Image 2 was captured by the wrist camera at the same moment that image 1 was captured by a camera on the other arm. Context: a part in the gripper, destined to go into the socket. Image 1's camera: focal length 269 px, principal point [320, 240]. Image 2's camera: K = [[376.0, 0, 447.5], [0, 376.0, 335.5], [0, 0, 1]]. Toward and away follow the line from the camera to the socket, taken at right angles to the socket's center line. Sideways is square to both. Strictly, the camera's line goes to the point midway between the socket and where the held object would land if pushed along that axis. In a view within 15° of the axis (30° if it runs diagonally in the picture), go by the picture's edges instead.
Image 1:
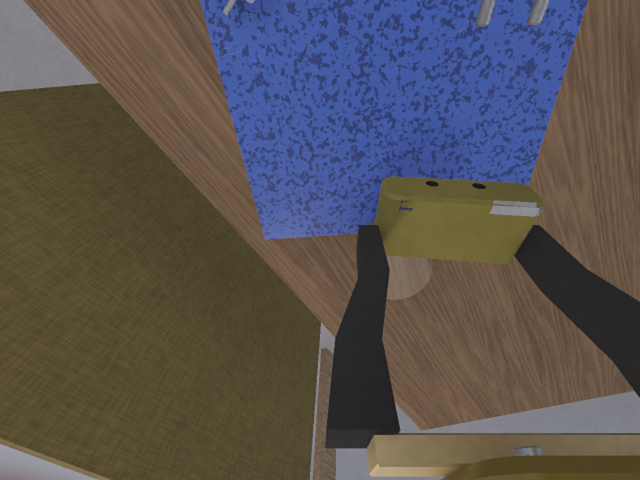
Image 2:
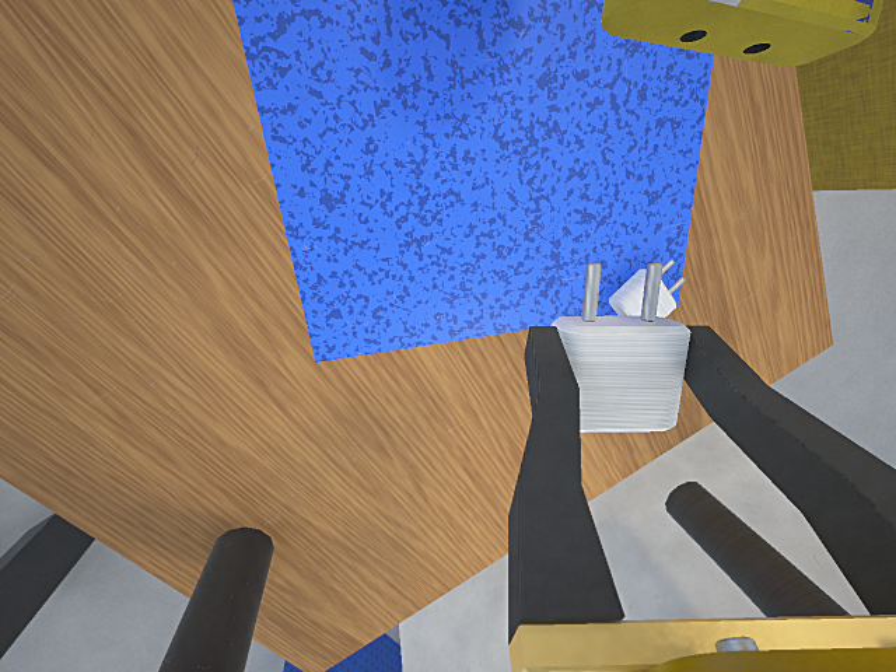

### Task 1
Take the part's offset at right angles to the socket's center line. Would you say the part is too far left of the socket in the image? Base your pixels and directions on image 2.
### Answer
Yes
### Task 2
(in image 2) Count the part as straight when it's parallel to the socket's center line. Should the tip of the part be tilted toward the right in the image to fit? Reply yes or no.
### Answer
yes
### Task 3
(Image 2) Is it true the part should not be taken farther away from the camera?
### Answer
Yes
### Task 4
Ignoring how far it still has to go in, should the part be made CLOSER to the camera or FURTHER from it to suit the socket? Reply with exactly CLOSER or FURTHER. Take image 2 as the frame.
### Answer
CLOSER
